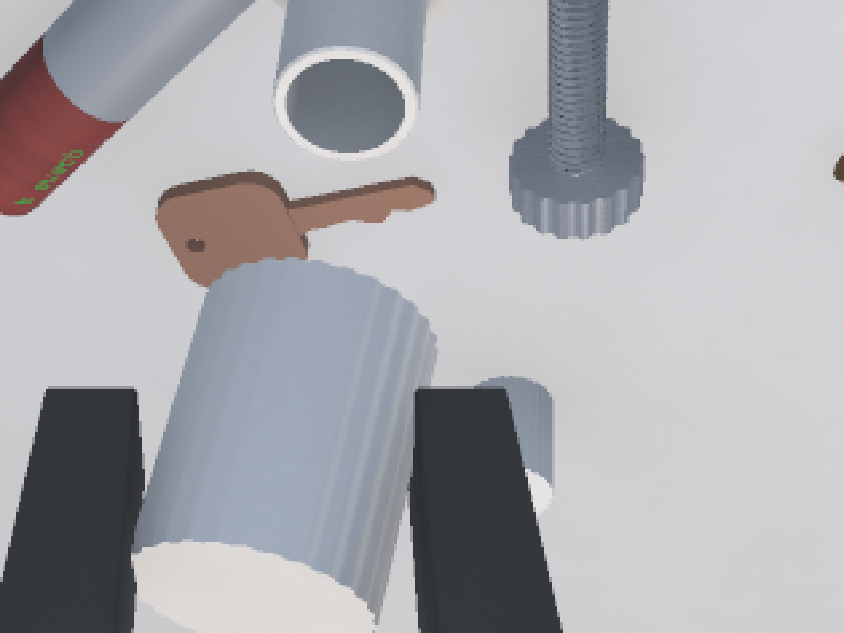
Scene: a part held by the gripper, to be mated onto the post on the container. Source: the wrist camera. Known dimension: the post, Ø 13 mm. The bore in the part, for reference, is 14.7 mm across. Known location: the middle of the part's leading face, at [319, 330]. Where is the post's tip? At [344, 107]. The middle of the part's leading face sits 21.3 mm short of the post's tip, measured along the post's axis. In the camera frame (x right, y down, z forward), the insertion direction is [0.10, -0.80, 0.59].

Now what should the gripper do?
Swing the part's rear end 7° right and 9° towards the camera, pivoting on its leading end. Shift the part 5.7 mm towards the camera. Then guide it straight on.
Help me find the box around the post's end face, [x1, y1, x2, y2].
[272, 48, 417, 162]
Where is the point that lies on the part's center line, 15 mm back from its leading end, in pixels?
[279, 486]
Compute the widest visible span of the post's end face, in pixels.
147
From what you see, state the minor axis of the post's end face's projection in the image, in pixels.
114
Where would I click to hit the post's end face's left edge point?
[272, 98]
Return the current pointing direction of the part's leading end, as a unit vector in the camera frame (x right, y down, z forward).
[0.23, -0.87, 0.44]
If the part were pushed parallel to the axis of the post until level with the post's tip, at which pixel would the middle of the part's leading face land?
[340, 155]
